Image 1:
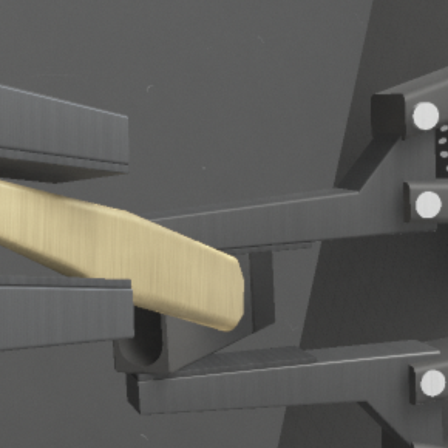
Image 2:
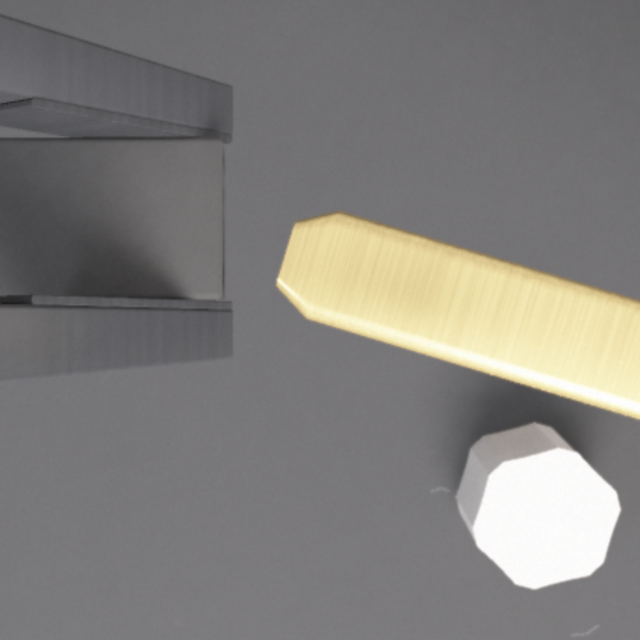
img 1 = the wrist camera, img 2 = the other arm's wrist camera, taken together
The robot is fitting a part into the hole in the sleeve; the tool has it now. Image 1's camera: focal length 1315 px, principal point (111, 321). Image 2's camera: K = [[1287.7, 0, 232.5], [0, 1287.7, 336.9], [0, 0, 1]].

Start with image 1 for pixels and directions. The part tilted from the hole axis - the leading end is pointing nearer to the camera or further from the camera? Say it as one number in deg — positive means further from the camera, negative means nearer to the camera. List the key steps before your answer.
Leading end at (236, 297)
50 mm back along its center line: (86, 243)
If it were straight, that would be at (78, 362)
The difference has a component of 42.5 px nearer to the camera
At about 6.97 px/mm, that's 42.5 / 6.97 = 6.1 mm
Its back end leans asin(6.1 / 50) = 7° that way, so its leading end points further from the camera
Answer: 7

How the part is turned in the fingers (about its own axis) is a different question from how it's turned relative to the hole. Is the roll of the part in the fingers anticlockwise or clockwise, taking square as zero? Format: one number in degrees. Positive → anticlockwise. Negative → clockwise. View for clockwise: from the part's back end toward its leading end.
-1

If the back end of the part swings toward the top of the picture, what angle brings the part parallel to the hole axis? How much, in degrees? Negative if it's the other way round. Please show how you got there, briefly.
Leading end at (236, 297)
50 mm back along its center line: (86, 243)
If it were straight, that would be at (78, 362)
The difference has a component of 107.8 px toward the top of the picture
At about 8.14 px/mm, that's 107.8 / 8.14 = 13.2 mm
Its back end leans asin(13.2 / 50) = 15° that way, so its leading end points toward the bottom of the picture
Answer: -15

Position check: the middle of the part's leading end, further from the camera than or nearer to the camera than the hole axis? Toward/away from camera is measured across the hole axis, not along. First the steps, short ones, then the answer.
Image 1: leading end at (236, 297), hole at (138, 318)
Image 2: leading end at (286, 253), hole at (223, 222)
Let g be the gap along the axis, d the offset away from image 1's camera, and s the offset downward in image 1
s ≈ 2.6 mm
In image 1 it looks -15.5 mm out along the axis: 0.49 g + 0.87 d - 0.01 s = -15.5
In image 2 it looks 6.5 mm out along the axis: 1.0 g + 0.03 d - 0.01 s = 6.5
Solving: g = 7.2 mm, d = -21.8 mm
Answer: Nearer
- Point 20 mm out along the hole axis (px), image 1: (80, 341)
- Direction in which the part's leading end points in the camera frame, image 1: [0.45, 0.12, 0.88]
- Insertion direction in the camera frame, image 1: [0.47, -0.18, 0.86]
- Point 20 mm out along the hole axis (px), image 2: (389, 221)
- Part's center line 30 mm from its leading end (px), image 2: (565, 337)
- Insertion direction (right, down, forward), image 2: [-1.00, 0.00, 0.02]
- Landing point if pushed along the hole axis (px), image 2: (217, 253)
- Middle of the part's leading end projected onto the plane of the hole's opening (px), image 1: (254, 289)

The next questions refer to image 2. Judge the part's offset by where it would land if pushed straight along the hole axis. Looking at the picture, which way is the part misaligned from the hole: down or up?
Down

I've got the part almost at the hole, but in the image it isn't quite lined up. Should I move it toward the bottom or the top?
top
